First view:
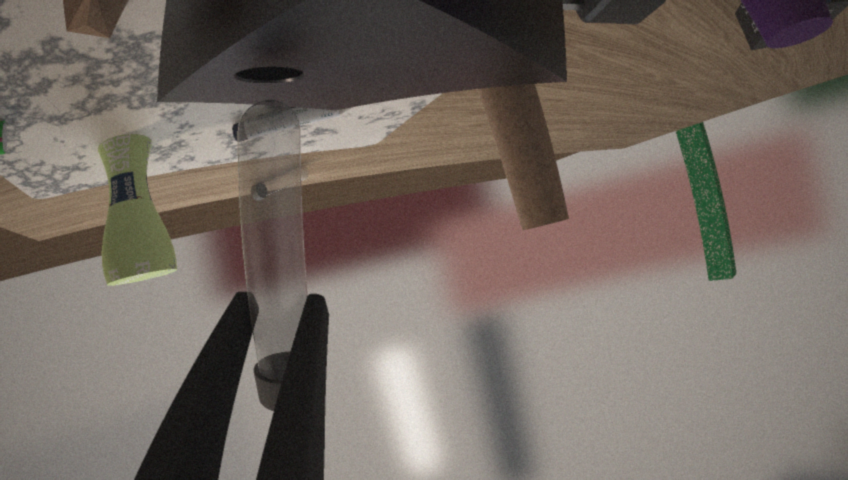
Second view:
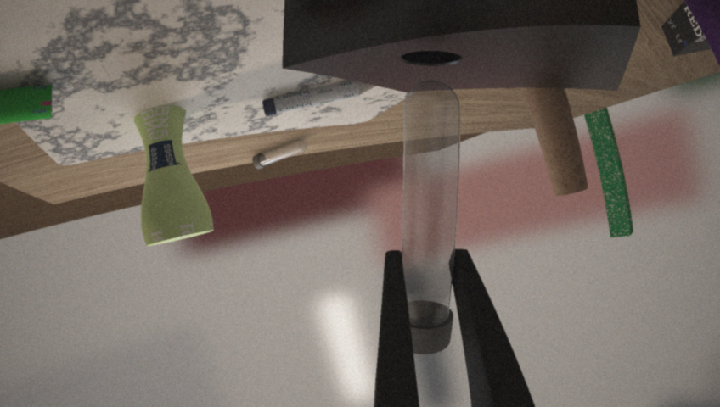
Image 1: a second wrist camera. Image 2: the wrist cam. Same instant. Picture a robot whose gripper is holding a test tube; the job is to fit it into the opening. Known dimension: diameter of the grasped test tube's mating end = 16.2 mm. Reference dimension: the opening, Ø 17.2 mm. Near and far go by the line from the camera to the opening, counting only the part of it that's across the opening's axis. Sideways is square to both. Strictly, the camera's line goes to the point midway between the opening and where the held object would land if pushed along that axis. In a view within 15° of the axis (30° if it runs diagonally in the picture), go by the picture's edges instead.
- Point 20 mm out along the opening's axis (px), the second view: (431, 127)
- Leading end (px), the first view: (269, 100)
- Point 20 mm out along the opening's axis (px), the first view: (268, 153)
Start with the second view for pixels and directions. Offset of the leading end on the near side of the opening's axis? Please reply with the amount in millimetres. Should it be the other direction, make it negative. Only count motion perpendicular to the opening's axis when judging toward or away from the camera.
-0.2
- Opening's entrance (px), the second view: (431, 59)
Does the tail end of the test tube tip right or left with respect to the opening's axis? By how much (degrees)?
0.1° right
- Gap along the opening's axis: 6.6 mm
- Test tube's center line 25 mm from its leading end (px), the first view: (270, 199)
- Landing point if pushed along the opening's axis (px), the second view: (431, 59)
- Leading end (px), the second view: (431, 81)
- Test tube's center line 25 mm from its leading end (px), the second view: (431, 167)
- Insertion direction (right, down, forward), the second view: [0.00, -0.98, -0.18]
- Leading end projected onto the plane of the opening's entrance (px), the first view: (269, 75)
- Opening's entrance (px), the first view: (269, 75)
